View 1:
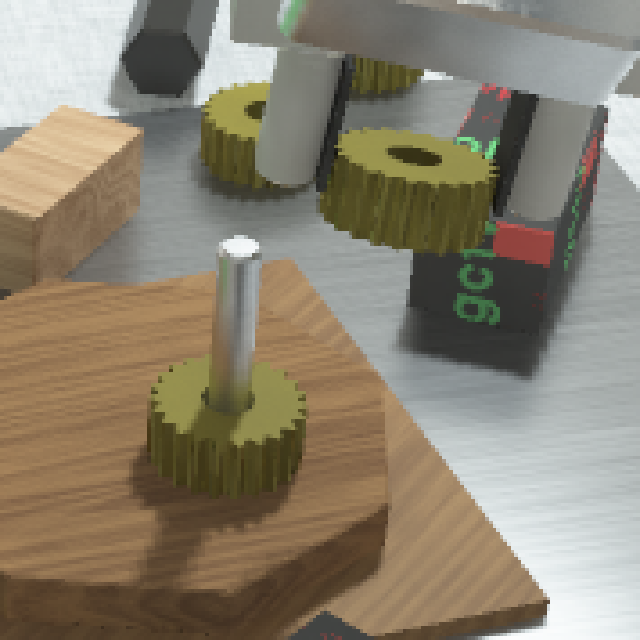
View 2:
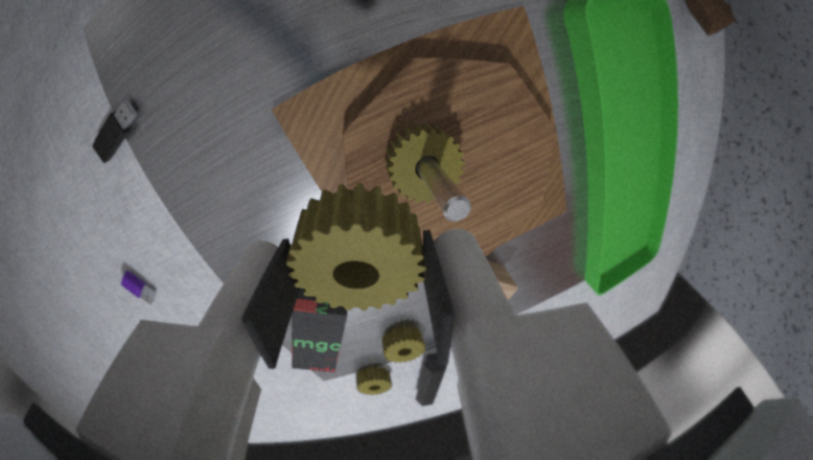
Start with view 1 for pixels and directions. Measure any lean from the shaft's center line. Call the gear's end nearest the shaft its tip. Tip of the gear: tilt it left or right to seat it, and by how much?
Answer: Right by 5°

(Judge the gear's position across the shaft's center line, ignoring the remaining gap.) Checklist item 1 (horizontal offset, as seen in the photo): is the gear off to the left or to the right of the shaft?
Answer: Right

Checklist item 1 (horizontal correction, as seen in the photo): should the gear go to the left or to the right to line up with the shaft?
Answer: Left

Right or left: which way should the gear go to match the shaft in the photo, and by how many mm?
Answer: Left, 32.5 mm

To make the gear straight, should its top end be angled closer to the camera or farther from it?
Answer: It should be angled closer to the camera.

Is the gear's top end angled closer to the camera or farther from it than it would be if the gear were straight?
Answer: It's angled farther from the camera.
